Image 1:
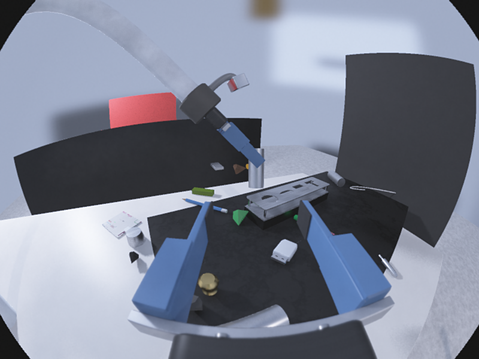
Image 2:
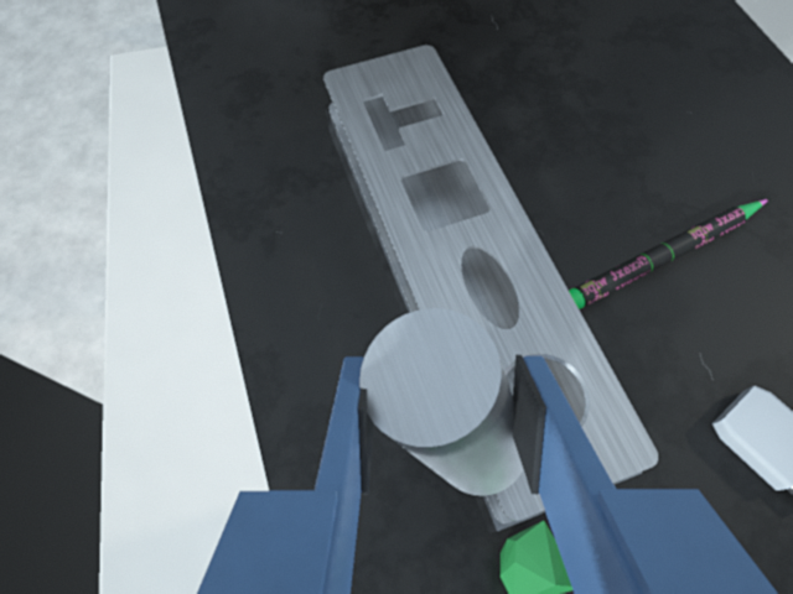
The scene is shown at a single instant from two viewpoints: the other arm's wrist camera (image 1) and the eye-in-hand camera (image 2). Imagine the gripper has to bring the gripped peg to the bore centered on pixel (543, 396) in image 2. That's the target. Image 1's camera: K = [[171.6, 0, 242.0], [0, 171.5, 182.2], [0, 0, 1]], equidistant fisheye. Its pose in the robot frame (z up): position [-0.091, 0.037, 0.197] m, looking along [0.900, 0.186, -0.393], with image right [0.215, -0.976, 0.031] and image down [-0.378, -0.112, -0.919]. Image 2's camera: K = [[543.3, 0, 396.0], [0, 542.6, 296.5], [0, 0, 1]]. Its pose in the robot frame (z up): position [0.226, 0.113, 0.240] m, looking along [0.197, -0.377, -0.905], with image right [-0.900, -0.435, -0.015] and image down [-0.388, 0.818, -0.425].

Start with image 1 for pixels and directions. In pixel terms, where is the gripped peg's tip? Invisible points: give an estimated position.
(256, 187)

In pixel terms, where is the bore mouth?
(269, 198)

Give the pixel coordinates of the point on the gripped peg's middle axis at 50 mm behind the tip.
(256, 161)

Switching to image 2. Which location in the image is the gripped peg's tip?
(480, 446)

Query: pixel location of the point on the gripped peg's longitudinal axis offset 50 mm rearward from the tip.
(451, 405)

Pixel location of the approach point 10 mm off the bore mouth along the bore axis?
(550, 389)

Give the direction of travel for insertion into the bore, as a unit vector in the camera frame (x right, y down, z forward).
[0.01, 0.43, 0.90]

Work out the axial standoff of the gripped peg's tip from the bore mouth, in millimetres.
13.0 mm

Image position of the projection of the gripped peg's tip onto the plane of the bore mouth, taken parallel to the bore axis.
(475, 453)

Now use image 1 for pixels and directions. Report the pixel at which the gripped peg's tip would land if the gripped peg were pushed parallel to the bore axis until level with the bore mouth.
(255, 193)

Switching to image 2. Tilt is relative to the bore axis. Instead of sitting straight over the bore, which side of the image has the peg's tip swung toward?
Right

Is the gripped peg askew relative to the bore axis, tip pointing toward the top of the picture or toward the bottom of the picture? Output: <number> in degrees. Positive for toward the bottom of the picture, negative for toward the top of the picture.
2

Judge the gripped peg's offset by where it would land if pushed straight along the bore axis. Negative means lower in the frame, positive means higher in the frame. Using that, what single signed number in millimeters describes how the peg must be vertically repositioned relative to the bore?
+20.2 mm

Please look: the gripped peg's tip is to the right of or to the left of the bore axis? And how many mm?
Left, 26.2 mm

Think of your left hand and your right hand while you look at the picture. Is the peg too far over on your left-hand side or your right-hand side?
It's too far over on the left-hand side.
